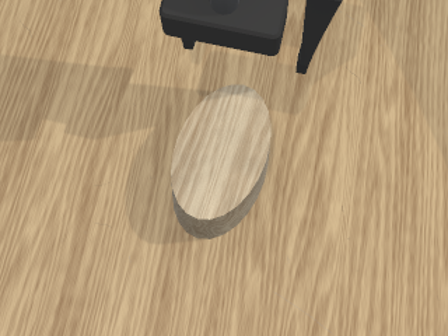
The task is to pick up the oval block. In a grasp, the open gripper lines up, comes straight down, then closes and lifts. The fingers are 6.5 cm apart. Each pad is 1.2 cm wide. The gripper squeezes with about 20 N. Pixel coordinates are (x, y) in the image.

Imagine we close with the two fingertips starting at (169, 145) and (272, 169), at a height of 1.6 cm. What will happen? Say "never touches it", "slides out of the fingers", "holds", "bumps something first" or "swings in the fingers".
holds
